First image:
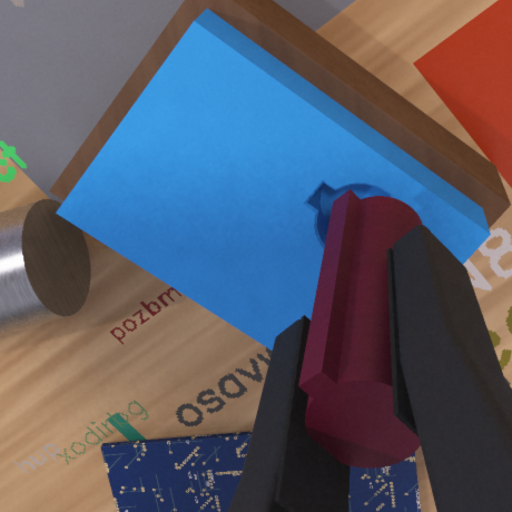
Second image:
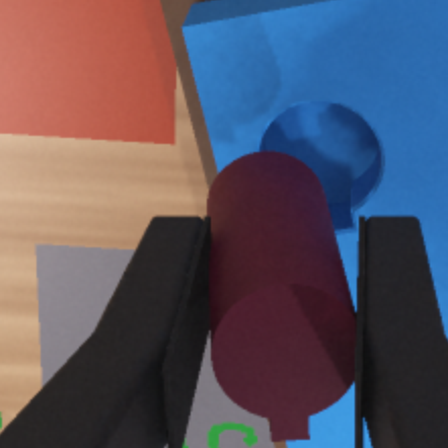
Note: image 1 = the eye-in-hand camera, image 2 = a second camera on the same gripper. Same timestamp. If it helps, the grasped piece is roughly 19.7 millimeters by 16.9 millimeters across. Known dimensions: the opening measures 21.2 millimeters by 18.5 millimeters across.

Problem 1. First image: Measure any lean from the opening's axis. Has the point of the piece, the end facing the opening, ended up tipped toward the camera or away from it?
Toward the camera

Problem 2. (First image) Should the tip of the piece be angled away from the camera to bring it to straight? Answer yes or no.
yes

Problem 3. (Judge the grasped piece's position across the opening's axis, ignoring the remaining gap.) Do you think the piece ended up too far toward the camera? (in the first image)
Yes

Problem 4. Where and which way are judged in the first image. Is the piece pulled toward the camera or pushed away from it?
pulled

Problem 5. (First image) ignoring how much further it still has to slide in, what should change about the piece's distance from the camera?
make it farther

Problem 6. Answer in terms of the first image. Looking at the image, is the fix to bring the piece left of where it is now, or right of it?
The fix is to bring it left.

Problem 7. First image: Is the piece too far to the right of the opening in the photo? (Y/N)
Y

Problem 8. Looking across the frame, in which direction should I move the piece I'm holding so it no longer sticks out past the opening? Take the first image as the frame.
To the left.

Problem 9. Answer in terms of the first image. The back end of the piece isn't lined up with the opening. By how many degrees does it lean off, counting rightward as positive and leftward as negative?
-3°

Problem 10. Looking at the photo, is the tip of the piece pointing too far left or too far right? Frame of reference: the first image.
It's pointing too far right.

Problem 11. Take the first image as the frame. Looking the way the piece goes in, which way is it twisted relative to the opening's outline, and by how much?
Clockwise, 10°

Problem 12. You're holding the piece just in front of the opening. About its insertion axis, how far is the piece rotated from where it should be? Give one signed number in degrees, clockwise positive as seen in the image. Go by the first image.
+10°
